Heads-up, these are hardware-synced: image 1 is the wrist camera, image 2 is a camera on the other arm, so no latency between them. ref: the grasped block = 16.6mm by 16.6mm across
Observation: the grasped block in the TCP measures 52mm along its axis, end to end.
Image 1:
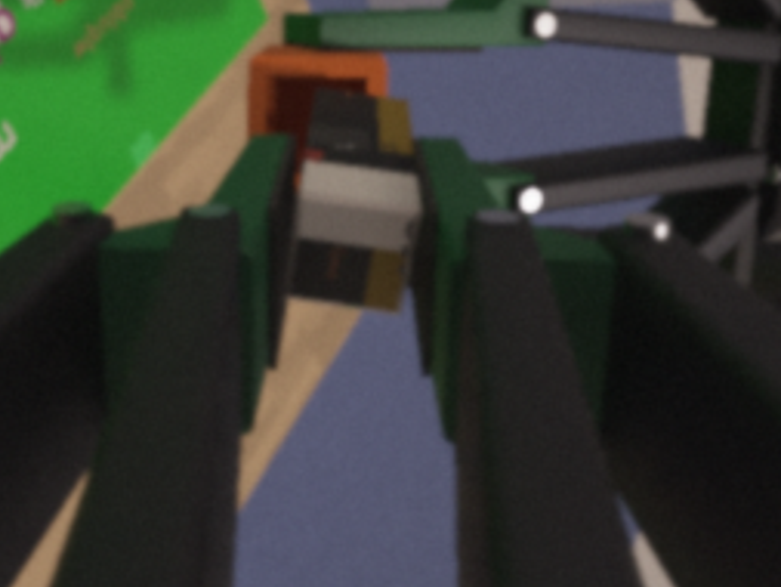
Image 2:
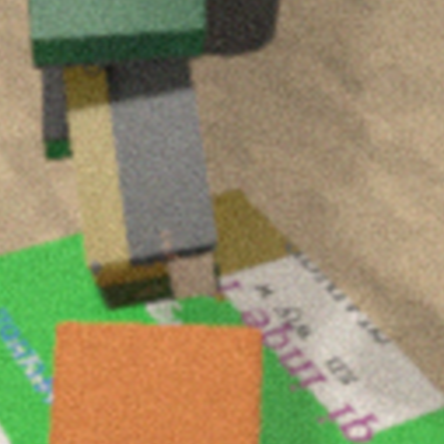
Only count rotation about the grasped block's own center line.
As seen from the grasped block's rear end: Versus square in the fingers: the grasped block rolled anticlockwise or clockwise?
Clockwise
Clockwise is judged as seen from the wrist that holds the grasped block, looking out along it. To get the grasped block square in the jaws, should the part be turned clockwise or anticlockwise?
Anticlockwise
